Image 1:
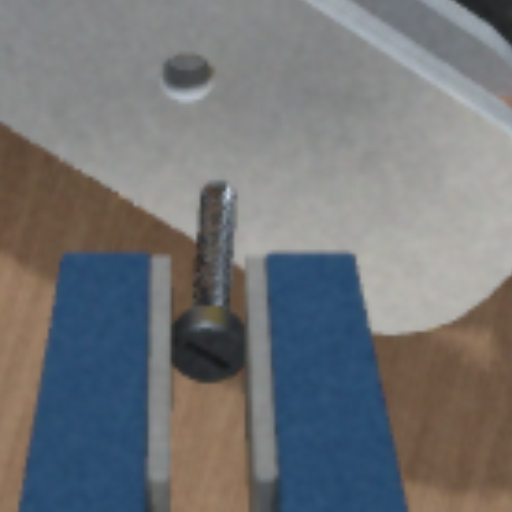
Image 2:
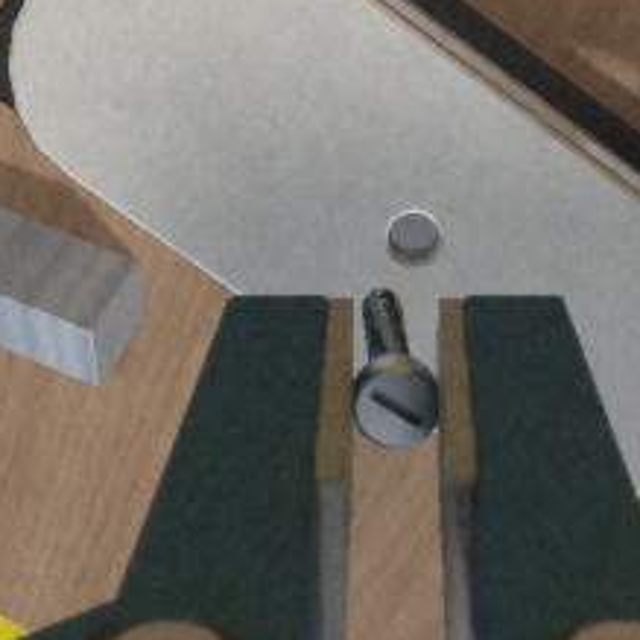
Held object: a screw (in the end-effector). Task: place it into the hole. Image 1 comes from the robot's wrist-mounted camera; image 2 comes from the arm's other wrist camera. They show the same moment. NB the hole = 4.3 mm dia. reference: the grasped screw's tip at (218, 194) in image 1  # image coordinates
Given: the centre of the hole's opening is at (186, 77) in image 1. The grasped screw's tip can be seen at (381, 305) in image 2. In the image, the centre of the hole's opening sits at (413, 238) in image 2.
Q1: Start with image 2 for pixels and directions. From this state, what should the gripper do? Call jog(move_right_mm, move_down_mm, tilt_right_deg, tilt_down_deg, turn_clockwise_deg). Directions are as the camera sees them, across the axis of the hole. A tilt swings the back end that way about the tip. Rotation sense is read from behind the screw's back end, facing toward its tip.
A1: jog(2.6, -0.5, -3, -2, 0)
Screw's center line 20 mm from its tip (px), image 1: (208, 338)
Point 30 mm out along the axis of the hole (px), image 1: (186, 278)
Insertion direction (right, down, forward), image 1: [0.00, -0.56, 0.83]
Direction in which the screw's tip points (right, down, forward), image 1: [0.05, -0.54, 0.84]
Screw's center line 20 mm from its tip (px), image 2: (395, 396)
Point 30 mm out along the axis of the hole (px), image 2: (418, 341)
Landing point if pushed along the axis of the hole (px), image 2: (382, 244)
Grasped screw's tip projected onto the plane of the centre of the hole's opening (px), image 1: (216, 72)
